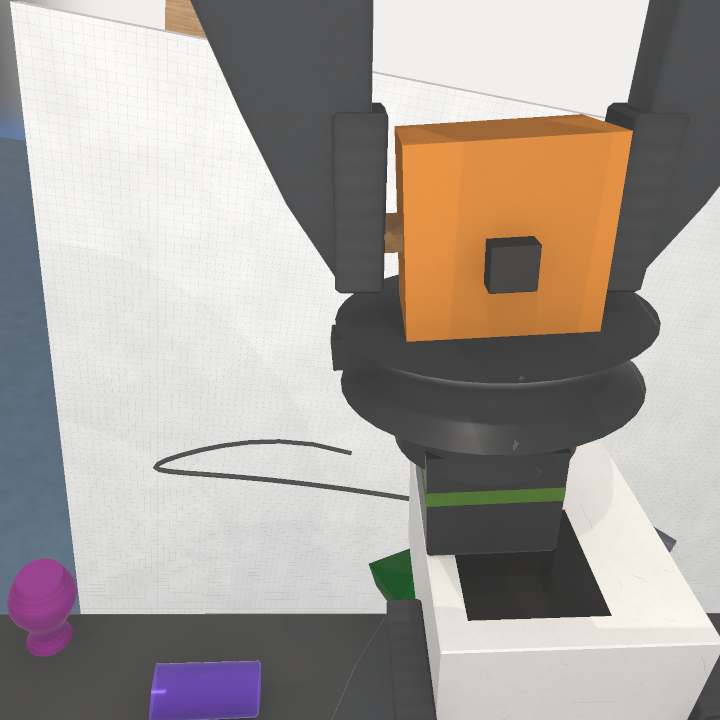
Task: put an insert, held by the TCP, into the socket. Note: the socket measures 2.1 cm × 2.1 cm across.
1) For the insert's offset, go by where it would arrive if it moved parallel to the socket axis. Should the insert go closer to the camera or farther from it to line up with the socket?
Closer
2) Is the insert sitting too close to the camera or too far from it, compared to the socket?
Too far
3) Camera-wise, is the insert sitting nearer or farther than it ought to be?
farther
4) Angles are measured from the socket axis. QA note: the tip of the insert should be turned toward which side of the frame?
Left
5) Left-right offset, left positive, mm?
7.8 mm
